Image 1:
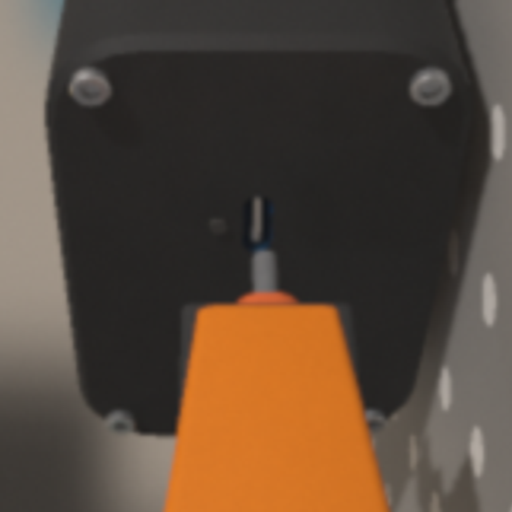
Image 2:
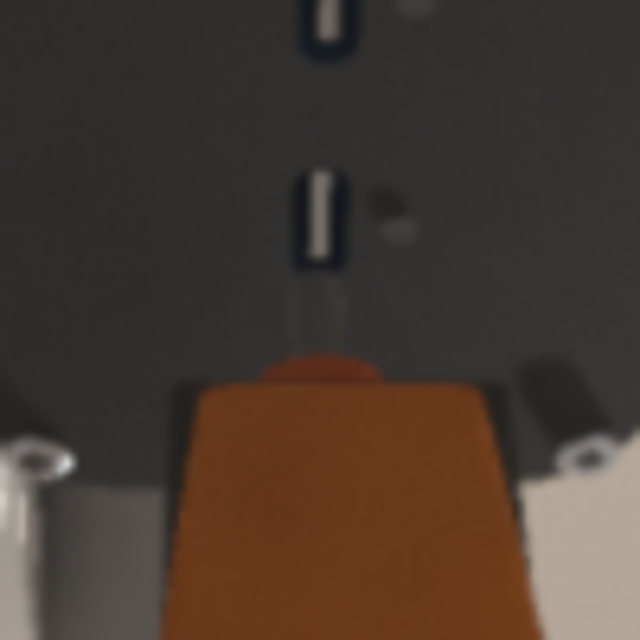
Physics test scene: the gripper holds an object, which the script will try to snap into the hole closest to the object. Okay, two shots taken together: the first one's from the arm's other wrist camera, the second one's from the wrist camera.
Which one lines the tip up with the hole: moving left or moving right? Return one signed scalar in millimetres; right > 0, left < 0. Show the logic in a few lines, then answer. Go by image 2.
Tip at (314, 318), hole at (320, 225)
Gap along the axis ≈ 7.3 mm
Pushed straight in, it lands at (311, 221)
Its miss has a component of 9.1 px left
Scale that way ≈ 17.84 px/mm
Offset = 9.1 / 17.84 = 0.5 mm
Answer: +0.5

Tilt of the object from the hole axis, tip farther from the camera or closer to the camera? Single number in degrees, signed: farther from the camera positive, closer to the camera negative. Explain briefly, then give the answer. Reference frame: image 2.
Tip at (314, 318)
10 mm back along its center line: (319, 465)
If it were straight, that would be at (319, 463)
The difference has a component of 1.3 px farther from the camera
At about 12.03 px/mm, that's 1.3 / 12.03 = 0.1 mm
Its back end leans asin(0.1 / 10) = 1° that way, so its tip points closer to the camera
Answer: -1

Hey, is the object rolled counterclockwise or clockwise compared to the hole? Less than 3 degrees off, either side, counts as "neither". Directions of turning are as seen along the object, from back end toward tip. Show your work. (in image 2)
Across its tip, its midline runs from (291, 318) to (338, 318)
Matched to the hole, that would run from (291, 318) to (338, 318)
So it's rolled about 0°
Answer: neither
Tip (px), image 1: (264, 275)
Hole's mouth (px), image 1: (257, 225)
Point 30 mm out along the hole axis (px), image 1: (265, 448)
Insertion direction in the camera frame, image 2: [0.01, -0.56, 0.83]
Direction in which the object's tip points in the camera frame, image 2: [0.01, -0.57, 0.82]
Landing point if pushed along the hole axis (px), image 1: (262, 227)
